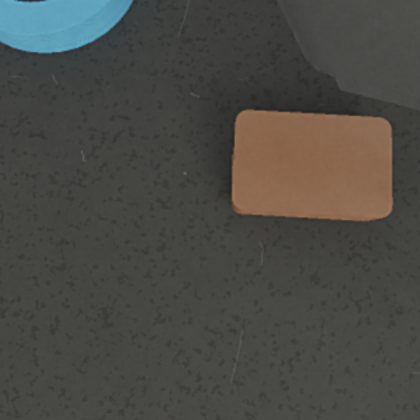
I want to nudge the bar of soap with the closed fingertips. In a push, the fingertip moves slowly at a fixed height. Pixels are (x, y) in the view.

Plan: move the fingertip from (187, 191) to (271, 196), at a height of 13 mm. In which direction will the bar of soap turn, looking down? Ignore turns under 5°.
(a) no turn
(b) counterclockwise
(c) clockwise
b
